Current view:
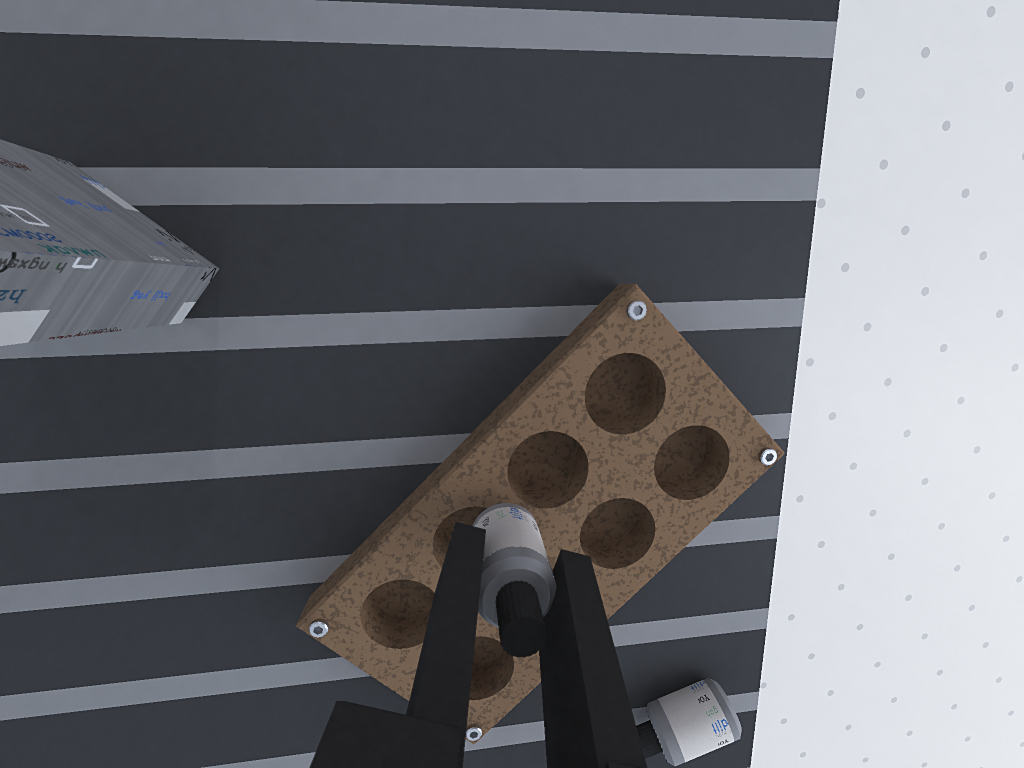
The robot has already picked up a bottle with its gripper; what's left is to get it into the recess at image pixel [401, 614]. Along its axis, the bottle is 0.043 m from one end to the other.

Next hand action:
Move the bottle 32 mm to the left and 32 mm further from the camera. Then slide it straight in.
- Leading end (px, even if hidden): [503, 530]
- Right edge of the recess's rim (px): [442, 613]
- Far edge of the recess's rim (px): [401, 648]
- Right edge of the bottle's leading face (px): [530, 529]
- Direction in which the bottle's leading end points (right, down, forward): [-0.12, -0.21, 0.97]
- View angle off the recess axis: 40°
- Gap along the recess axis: 4 mm
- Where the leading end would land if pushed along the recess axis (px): [502, 523]
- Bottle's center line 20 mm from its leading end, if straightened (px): [511, 570]
